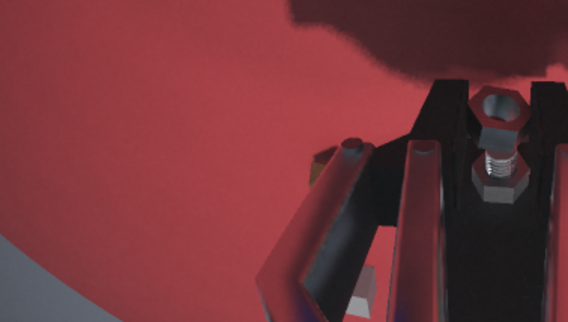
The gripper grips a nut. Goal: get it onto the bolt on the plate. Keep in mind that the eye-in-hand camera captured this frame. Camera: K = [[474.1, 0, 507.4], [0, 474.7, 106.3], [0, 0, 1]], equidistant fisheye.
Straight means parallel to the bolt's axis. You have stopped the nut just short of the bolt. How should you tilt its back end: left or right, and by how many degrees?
Left, 10°
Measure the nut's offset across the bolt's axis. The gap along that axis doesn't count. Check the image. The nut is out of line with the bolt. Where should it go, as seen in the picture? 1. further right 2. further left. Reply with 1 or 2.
1
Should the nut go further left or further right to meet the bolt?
right
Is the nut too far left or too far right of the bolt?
left
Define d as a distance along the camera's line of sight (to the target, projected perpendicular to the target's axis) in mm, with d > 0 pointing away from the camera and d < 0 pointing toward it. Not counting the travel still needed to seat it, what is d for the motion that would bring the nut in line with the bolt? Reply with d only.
4.3
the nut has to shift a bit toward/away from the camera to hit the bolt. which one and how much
away, 4.3 mm
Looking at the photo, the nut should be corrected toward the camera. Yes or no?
No
